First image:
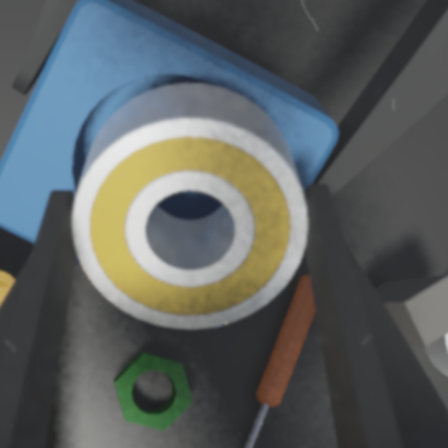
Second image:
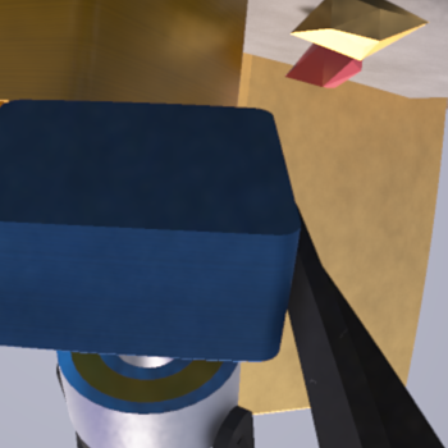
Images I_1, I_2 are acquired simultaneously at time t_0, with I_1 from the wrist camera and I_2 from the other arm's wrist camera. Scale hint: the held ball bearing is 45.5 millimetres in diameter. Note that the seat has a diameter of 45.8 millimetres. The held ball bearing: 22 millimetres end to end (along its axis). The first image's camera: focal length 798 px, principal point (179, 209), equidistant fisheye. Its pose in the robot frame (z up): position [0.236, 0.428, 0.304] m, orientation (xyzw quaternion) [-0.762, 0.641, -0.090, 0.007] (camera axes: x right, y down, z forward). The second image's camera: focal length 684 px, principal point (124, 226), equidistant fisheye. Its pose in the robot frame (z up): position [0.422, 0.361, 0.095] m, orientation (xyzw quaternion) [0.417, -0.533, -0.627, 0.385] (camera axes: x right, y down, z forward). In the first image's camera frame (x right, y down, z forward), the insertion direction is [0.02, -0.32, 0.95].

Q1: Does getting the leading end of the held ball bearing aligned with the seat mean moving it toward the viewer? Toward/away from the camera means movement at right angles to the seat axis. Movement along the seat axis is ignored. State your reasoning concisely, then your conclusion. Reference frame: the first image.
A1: The first image: leading end at (189, 184), seat at (168, 169)
The second image: leading end at (148, 340), seat at (134, 278)
Let g be the gap along the axis, d the offset away from the first image's camera, and s the offset to the right in the first image
s ≈ 5.1 mm
In the first image it looks 2.6 mm out along the axis: 0.27 g + 0.96 d - 0.05 s = 2.6
In the second image it looks 15.3 mm out along the axis: 0.81 g - 0.51 d + 0.27 s = 15.3
Solving: g = 16.2 mm, d = -1.6 mm
So: No
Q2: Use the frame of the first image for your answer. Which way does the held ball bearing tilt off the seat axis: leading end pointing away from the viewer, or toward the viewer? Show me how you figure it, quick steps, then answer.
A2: If it were straight, the held ball bearing would be seen about 17° from end-on
It's seen about 24° from end-on
Its tail end leans 24 - 17 = 7° away from the viewer, so its leading end points toward the viewer
So: Toward
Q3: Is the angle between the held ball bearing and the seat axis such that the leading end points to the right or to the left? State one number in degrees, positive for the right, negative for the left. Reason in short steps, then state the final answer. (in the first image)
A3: Leading end at (189, 184)
20 mm back along its center line: (190, 226)
If it were straight, that would be at (189, 214)
The difference has a component of 1.8 px to the right
At about 5.2 px/mm, that's 1.8 / 5.2 = 0.3 mm
Its tail end leans asin(0.3 / 20) = 1° that way, so its leading end points to the left
So: -1
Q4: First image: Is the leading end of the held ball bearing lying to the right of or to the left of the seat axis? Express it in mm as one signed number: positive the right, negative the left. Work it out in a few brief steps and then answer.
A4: Leading end at (189, 184), seat at (168, 169)
Gap along the axis ≈ 16.0 mm
Pushed straight in, it lands at (190, 164)
Its miss has a component of 21.8 px to the right
Scale that way ≈ 4.26 px/mm
Offset = 21.8 / 4.26 = 5.1 mm
So: 5.1
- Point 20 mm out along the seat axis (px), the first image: (165, 195)
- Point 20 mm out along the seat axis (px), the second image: (133, 342)
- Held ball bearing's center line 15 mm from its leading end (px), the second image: (151, 380)
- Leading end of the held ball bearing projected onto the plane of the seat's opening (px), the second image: (150, 287)
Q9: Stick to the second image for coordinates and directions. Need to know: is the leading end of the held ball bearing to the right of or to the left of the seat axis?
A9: Right
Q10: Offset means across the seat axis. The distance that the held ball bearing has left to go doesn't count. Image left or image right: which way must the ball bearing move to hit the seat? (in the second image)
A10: Image left
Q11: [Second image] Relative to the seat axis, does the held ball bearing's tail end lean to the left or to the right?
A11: Right
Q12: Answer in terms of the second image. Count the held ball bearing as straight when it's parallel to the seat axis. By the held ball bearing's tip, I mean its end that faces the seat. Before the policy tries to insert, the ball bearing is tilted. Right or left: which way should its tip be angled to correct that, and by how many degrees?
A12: Right, 4 degrees
